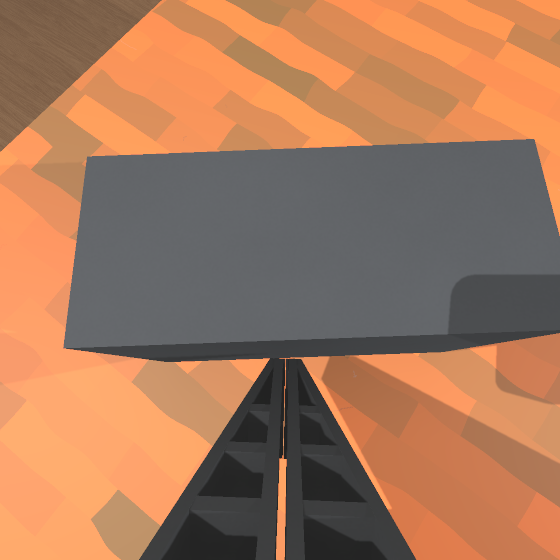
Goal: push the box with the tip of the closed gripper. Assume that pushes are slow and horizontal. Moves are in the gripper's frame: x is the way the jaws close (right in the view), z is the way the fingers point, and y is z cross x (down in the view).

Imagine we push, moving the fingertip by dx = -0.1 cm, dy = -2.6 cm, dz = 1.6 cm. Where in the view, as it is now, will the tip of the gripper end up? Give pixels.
(284, 288)

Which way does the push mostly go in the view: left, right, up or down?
up

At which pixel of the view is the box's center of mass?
(306, 277)

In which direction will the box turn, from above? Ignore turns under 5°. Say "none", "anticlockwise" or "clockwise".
clockwise
